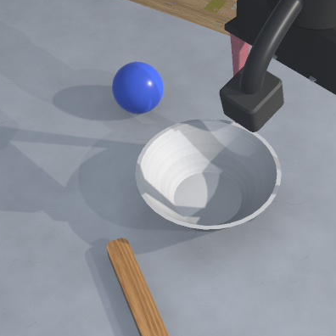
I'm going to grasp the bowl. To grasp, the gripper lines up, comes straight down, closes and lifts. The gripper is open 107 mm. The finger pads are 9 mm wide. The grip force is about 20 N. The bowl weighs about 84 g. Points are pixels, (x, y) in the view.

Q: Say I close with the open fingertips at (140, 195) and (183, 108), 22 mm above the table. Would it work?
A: No
